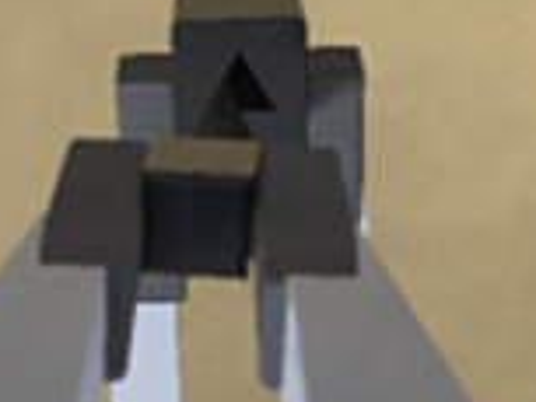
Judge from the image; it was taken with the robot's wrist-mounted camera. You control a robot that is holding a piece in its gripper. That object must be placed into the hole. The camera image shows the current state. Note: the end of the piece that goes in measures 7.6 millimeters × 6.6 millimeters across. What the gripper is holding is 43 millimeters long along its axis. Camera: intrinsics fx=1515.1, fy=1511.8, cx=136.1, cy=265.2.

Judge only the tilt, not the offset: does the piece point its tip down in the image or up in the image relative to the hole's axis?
down
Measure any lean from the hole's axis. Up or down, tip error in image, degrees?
Down 2°
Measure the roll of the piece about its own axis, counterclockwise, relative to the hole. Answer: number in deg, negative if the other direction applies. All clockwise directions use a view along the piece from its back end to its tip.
-4
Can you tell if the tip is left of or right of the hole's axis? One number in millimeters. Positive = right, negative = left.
-2
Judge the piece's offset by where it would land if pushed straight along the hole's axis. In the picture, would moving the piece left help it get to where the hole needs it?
No
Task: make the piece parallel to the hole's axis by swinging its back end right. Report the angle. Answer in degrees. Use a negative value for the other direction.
+4
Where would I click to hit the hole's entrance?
(240, 91)
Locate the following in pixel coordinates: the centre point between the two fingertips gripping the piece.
(201, 188)
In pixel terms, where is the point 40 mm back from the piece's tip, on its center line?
(197, 218)
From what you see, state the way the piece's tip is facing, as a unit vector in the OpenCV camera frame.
[0.11, -0.33, 0.94]
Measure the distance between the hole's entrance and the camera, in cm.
19.1 cm
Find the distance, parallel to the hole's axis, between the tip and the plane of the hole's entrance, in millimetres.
Unclear when looking along the axis: roughly 0 to 20 mm. A look from the side would settle it.
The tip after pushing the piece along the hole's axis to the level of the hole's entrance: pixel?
(223, 92)
